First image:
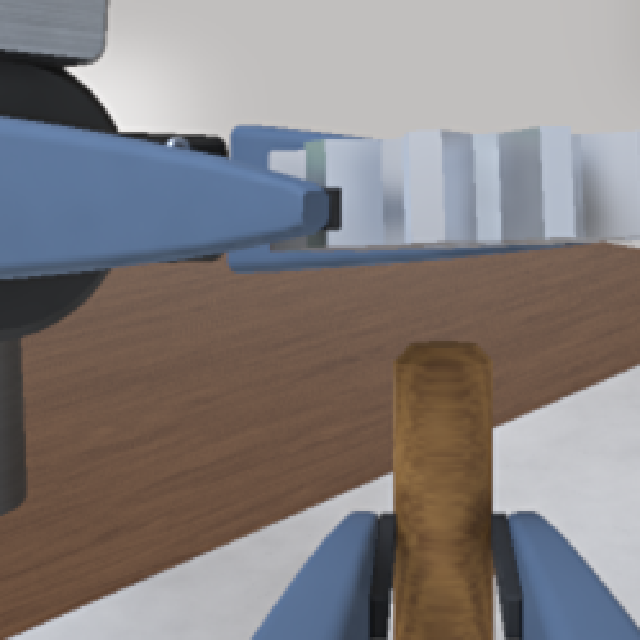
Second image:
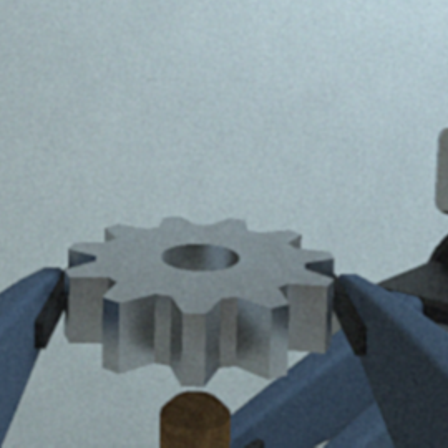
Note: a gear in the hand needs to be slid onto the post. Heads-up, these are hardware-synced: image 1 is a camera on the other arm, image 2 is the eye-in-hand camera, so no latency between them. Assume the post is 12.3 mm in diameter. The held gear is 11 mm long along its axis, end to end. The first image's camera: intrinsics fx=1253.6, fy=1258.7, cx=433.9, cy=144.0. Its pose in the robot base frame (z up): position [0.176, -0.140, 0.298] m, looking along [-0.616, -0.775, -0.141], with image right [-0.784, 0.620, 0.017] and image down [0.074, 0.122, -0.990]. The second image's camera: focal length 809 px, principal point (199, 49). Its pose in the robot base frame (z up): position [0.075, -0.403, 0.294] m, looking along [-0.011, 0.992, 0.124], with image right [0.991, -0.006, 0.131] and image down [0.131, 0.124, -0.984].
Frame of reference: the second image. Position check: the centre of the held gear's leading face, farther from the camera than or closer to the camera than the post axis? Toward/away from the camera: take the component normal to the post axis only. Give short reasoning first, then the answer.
The second image: leading end at (198, 318), post at (195, 401)
The first image: leading end at (472, 244), post at (443, 344)
Let g be the gap along the axis, d the offset away from the second image's camera, and s the offset to the right in the second image
s ≈ 0.2 mm
In the second image it looks 13.6 mm out along the axis: 0.9 g + 0.44 d = 13.6
In the first image it looks 3.4 mm across the axis (right is positive): 0.63 d - 0.78 s = 3.4
Solving: g = 12.4 mm, d = 5.6 mm
So: farther
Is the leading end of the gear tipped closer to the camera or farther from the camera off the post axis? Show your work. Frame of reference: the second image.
If it were straight, the gear would be seen about 69° from end-on
It's seen about 66° from end-on
Its tail end leans 69 - 66 = 3° closer to the camera, so its leading end points farther from the camera
So: farther
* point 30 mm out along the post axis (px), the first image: (443, 101)
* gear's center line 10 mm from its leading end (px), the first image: (468, 161)
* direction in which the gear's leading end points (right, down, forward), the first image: [0.04, 0.99, -0.10]
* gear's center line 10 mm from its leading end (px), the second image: (200, 264)
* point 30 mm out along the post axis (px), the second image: (199, 229)
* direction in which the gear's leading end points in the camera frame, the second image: [-0.02, 1.00, 0.10]
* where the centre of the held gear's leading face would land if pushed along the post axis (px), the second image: (197, 386)
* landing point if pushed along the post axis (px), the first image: (472, 348)
